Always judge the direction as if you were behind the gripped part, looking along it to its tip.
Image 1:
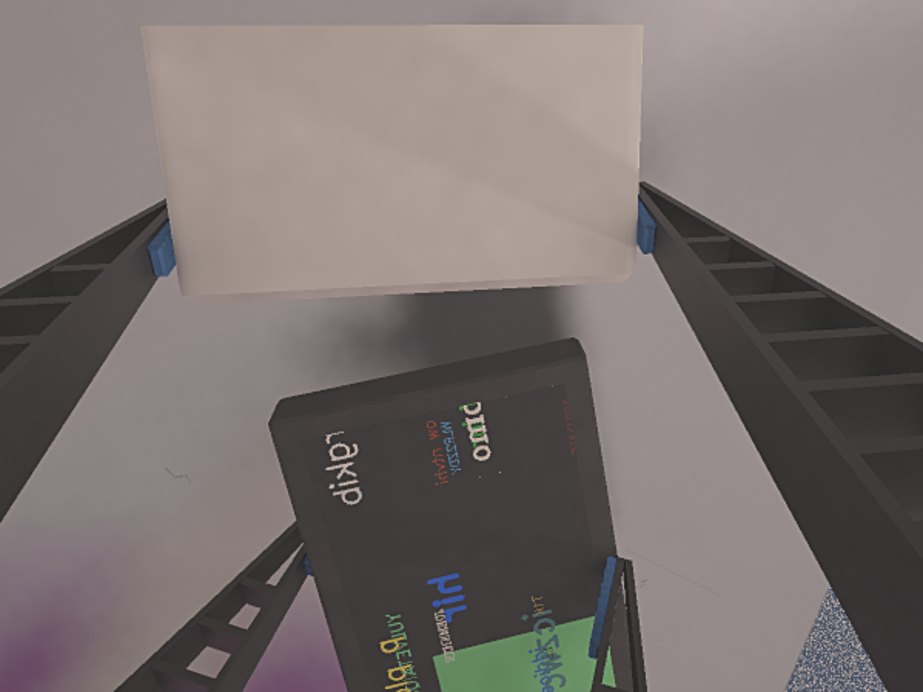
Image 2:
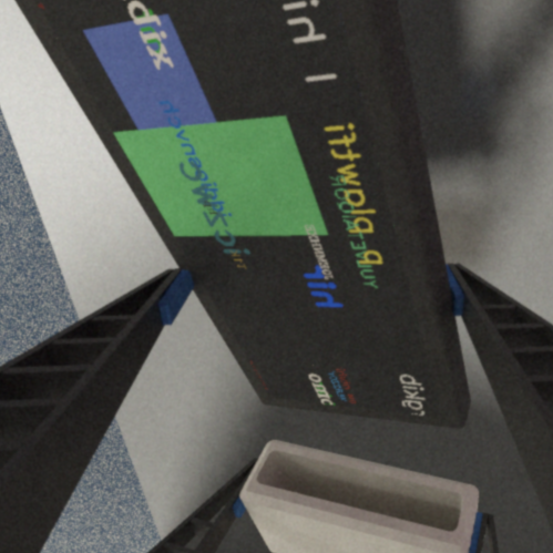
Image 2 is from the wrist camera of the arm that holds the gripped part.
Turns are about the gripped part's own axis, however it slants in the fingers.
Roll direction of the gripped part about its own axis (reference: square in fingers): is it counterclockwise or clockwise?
clockwise

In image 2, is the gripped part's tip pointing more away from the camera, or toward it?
away

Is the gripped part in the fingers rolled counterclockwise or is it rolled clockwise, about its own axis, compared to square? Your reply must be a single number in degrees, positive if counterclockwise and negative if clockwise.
-23
